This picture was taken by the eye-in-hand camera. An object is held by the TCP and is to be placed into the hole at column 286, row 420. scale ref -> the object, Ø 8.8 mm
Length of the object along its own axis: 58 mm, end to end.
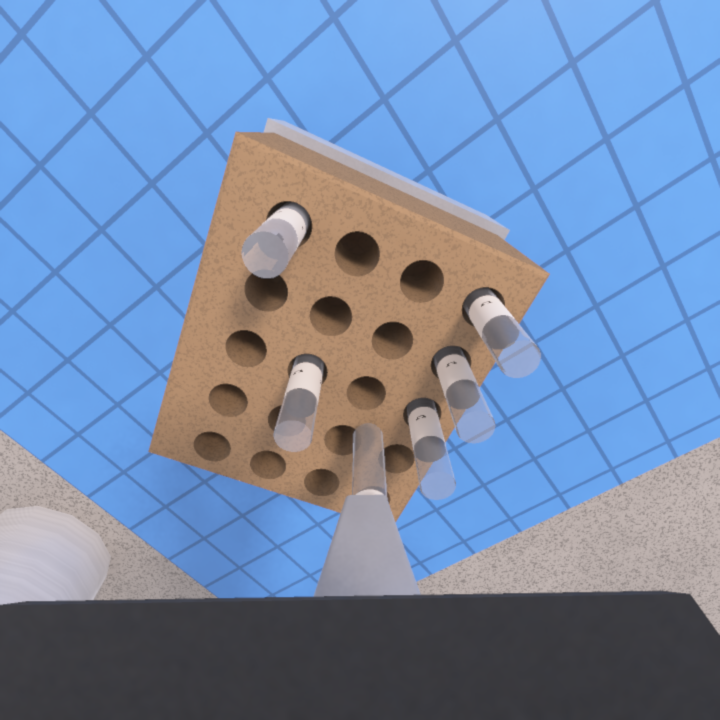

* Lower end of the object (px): (368, 434)
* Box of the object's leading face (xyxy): [354, 423, 381, 444]
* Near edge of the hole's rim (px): (287, 404)
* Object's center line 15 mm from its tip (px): (368, 466)
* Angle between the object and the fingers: 0.1°
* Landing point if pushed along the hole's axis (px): (367, 426)
